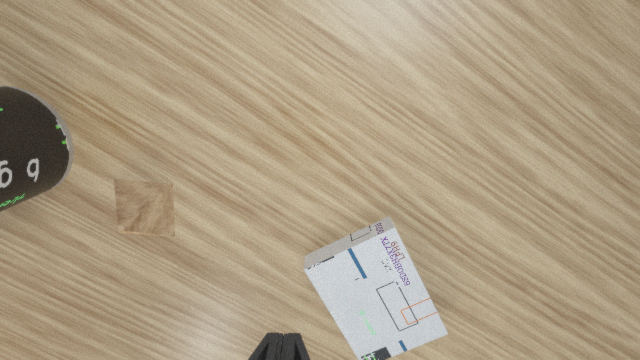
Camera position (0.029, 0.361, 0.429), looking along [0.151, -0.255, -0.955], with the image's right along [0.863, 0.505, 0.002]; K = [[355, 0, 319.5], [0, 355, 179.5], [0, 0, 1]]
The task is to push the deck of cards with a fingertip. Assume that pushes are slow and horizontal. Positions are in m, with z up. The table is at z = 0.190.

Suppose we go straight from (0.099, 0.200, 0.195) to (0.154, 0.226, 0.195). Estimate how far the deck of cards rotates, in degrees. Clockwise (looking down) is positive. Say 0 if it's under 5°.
-24
